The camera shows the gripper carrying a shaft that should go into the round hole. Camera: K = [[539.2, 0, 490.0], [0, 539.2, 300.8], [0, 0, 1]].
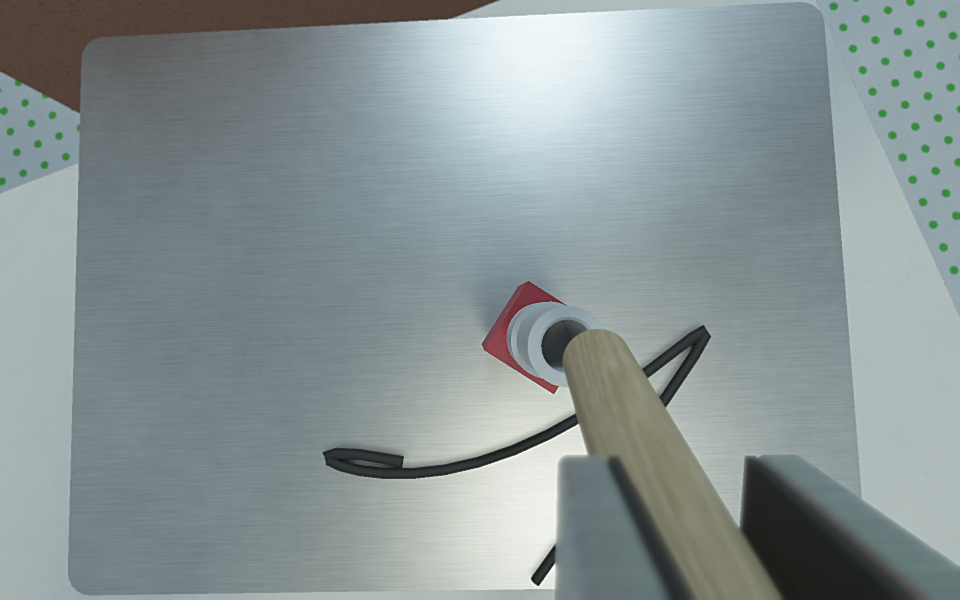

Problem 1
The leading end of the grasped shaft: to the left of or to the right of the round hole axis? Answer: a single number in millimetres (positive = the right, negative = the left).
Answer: 0.0
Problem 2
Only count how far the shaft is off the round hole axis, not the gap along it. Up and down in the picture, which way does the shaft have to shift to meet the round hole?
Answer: Up
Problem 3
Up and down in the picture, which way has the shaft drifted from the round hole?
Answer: Down
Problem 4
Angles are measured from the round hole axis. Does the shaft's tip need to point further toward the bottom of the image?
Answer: Yes
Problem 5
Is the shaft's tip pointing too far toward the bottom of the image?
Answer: No
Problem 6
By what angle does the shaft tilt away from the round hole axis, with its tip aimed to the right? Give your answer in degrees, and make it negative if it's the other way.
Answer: 3
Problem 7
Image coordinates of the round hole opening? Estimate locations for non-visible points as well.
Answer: (568, 346)
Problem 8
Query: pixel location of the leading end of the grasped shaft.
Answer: (596, 360)
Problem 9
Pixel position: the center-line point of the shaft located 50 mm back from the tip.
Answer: (657, 501)
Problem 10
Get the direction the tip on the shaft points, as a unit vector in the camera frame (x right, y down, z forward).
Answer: [0.01, -0.30, 0.95]
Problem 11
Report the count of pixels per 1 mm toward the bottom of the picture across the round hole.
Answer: 3.4
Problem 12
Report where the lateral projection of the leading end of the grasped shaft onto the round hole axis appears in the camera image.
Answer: (596, 355)
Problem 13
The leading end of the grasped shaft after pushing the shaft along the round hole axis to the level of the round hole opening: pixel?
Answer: (568, 350)
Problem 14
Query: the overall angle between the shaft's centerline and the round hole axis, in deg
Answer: 19°
